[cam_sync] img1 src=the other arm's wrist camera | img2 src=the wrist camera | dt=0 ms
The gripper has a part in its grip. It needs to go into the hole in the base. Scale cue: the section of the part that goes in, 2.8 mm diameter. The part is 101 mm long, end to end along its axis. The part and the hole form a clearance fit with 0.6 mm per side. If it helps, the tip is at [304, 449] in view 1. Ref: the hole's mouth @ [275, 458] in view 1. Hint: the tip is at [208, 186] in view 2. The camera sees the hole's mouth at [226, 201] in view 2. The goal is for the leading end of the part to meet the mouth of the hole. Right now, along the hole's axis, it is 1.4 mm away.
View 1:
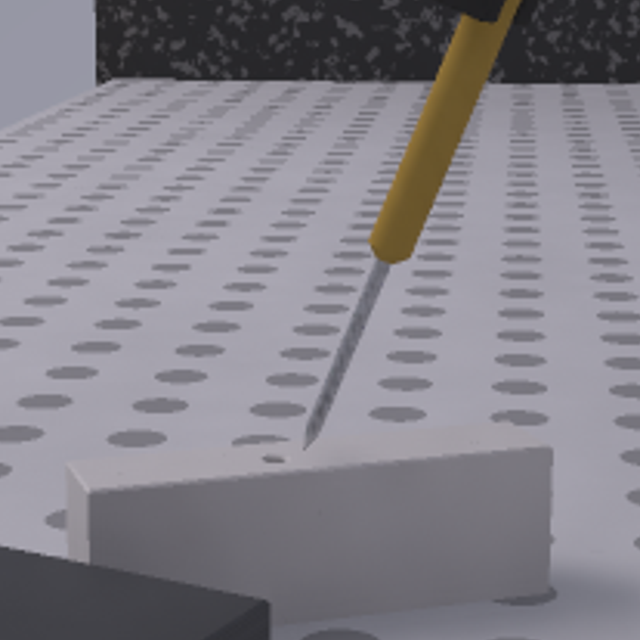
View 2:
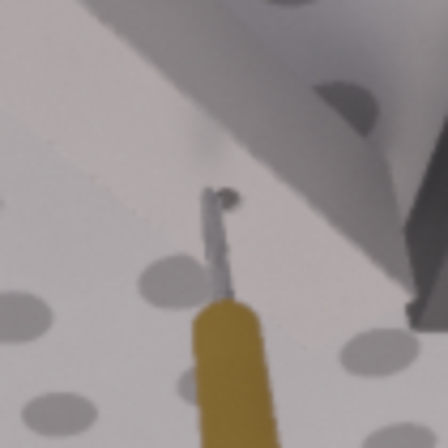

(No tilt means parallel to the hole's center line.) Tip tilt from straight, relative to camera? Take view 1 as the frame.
6° away from the camera.
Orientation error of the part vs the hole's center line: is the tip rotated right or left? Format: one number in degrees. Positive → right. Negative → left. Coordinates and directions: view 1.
-21
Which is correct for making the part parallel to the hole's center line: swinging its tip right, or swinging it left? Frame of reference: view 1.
Right
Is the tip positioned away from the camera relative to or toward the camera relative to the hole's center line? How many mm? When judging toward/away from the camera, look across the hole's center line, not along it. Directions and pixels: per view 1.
Away, 0.9 mm
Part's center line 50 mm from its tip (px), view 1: [411, 197]
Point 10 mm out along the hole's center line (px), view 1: [275, 404]
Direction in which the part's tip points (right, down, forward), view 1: [-0.36, 0.89, 0.29]
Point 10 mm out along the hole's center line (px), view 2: [232, 255]
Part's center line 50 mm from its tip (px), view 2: [231, 374]
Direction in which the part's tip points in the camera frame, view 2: [0.06, -0.53, 0.85]
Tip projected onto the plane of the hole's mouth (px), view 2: [207, 179]
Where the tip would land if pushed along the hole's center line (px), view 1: [304, 457]
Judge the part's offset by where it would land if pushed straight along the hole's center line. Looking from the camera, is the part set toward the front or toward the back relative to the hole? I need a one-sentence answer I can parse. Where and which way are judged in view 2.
It is set toward the front.
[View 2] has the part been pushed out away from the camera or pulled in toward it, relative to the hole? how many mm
pulled in toward the camera, 4.7 mm
